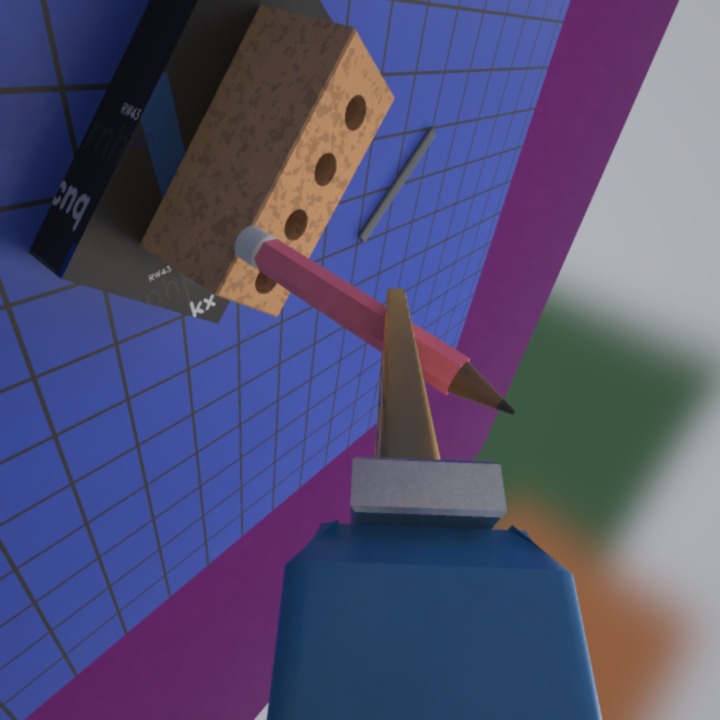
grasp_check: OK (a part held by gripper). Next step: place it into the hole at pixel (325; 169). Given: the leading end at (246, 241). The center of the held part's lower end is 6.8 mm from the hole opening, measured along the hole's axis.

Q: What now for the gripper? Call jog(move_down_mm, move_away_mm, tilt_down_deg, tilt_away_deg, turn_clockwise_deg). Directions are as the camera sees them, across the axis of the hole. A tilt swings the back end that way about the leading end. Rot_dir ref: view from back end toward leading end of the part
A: jog(-30.1, 29.1, -3, -4, 0)
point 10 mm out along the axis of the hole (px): (348, 179)
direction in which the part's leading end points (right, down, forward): [-0.78, -0.52, 0.35]
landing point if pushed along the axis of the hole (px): (230, 232)
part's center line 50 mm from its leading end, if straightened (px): (381, 316)
